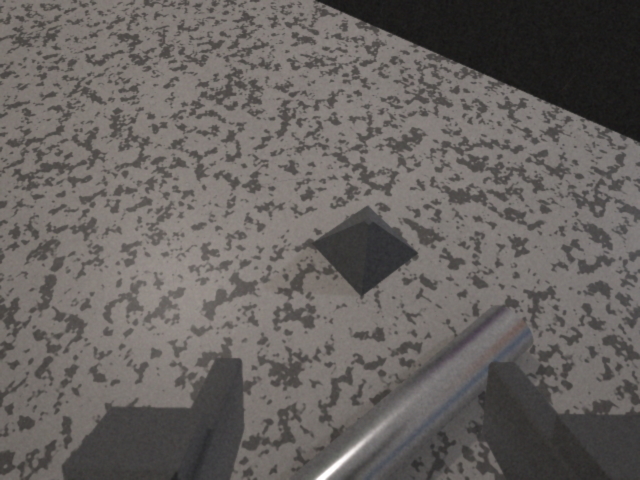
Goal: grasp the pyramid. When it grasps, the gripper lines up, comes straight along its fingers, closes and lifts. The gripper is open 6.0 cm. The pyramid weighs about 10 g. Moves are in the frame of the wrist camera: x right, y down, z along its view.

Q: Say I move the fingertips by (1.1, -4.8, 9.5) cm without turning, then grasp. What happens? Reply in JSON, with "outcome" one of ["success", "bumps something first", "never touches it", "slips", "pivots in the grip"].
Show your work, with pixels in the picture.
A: Open fingertips: (302, 220) and (432, 221)
Their height above the table: 1.6 cm
Way in: clear.
The fingers overlap it by 1.0 cm from their tips.
They meet a corner or a slope.
That's too steep for friction to hold.
Answer: {"outcome": "slips"}
